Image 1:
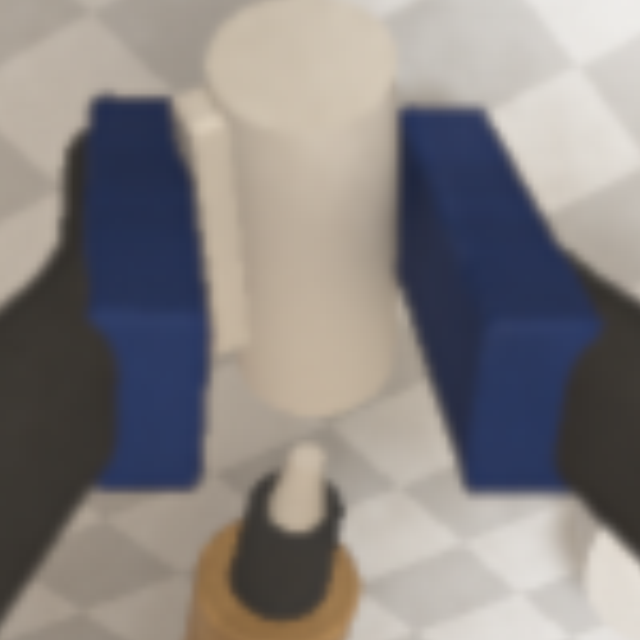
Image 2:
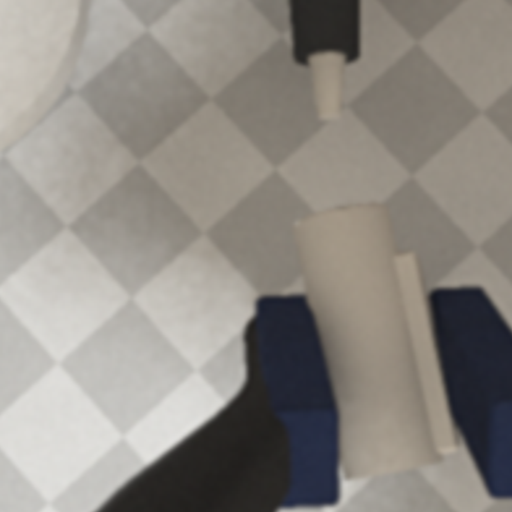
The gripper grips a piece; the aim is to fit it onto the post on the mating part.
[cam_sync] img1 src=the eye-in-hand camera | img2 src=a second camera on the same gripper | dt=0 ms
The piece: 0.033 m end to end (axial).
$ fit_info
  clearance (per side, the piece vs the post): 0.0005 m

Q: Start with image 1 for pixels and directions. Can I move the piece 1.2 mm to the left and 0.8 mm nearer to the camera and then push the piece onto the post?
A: Not yet. That move goes the wrong way. Tilt the piece's tail end 8° to the right and 6° further from the camera, pivoting on its leading end. Shift the piece 1.2 mm to the right and 0.8 mm nearer to the camera. Then guide it straight on.
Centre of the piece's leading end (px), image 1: [315, 352]
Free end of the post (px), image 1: [308, 457]
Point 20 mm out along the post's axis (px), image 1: [343, 303]
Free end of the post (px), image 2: [329, 117]
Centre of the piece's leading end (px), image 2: [339, 216]
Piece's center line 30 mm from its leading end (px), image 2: [389, 448]
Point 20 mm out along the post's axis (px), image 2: [334, 272]
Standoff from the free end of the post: 12.7 mm
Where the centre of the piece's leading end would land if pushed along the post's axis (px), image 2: [336, 118]
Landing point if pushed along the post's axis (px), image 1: [295, 446]
